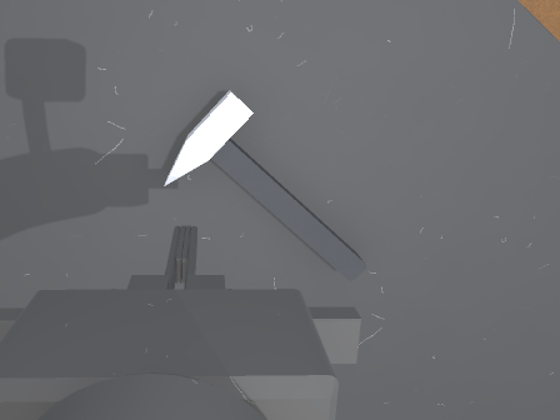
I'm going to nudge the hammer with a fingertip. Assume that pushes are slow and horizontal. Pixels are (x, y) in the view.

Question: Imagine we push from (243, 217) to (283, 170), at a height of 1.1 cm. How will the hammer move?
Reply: It slides, and turns counterclockwise by about 30° (seen from above).
